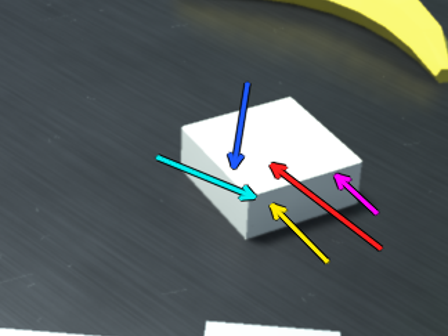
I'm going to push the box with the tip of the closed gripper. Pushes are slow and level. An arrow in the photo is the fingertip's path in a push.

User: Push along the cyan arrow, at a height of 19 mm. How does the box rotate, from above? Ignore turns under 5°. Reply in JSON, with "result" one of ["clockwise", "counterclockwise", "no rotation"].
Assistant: {"result": "counterclockwise"}
